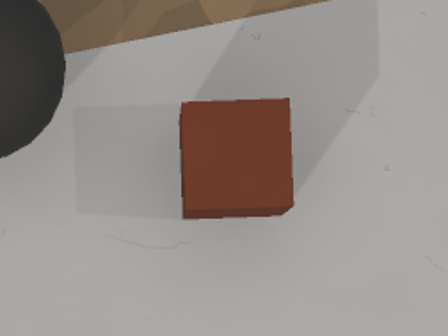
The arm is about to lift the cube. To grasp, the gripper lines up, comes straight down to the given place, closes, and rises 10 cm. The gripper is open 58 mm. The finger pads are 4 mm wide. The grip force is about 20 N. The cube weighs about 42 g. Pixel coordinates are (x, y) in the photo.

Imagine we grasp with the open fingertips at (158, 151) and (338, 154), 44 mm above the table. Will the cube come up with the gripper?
No.
